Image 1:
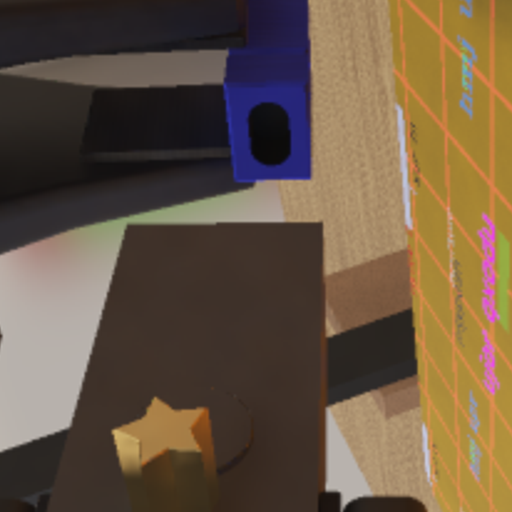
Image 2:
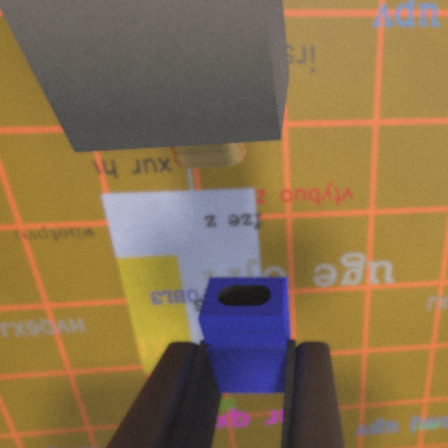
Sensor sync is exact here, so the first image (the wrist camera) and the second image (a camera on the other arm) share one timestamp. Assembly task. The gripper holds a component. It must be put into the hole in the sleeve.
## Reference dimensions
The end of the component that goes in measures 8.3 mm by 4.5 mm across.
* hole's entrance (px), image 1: [269, 134]
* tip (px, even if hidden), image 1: [237, 267]
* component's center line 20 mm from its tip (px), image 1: [220, 407]
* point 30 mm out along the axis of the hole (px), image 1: [261, 305]
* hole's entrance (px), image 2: [244, 295]
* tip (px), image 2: [211, 158]
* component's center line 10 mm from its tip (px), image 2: [186, 62]
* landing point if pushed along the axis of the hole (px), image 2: [238, 306]
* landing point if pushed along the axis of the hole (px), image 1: [248, 131]
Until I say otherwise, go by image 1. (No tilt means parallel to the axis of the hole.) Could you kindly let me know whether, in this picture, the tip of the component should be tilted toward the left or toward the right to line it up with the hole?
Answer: The tip should be tilted toward the left.
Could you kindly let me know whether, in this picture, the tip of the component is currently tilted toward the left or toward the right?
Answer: The tip is tilted toward the right.
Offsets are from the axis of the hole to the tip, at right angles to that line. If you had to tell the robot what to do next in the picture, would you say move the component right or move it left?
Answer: I'd say move it right.
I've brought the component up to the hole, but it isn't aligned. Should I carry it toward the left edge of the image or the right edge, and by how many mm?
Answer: The right edge, 2.5 mm
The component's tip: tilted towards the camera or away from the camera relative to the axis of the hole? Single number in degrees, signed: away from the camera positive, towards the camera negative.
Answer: 3.5
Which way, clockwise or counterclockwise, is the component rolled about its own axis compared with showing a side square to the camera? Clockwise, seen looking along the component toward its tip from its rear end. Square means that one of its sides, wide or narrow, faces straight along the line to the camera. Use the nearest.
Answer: counterclockwise
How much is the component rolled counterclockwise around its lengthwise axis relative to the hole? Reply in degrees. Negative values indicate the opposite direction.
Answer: -0.2
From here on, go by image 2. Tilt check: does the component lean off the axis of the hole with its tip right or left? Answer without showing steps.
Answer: right
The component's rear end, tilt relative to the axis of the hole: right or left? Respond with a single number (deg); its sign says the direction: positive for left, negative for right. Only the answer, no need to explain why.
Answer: 3.8
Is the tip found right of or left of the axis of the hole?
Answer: left
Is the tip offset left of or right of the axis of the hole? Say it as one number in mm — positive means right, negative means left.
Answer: -1.2
